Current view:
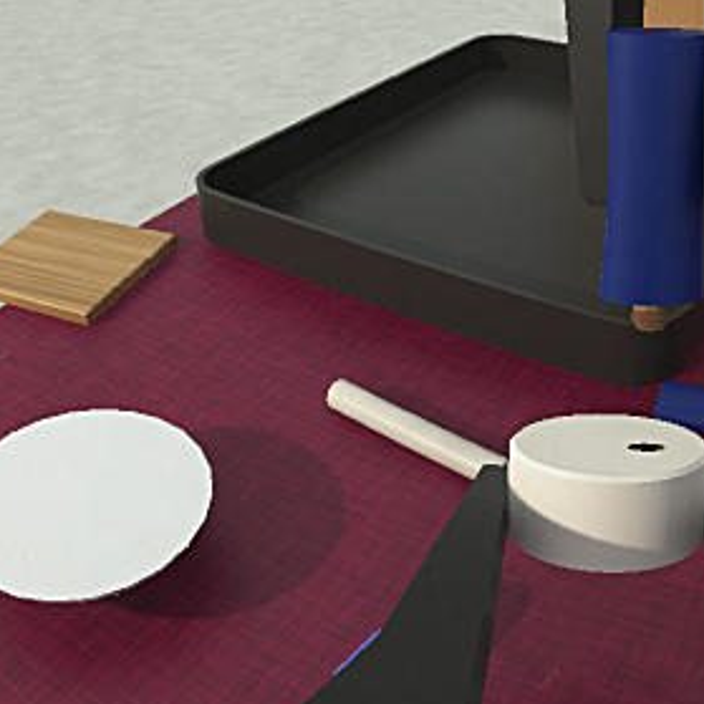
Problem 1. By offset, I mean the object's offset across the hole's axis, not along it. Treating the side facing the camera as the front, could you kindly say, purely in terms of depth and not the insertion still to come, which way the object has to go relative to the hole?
Toward the back
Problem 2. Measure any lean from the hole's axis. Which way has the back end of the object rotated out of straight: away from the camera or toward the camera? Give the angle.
Toward the camera, 13°
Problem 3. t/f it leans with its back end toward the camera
true
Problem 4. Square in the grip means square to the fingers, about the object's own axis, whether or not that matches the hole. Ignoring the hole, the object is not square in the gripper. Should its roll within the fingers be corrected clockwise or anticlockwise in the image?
Clockwise
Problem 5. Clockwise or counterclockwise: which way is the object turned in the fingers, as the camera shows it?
counterclockwise
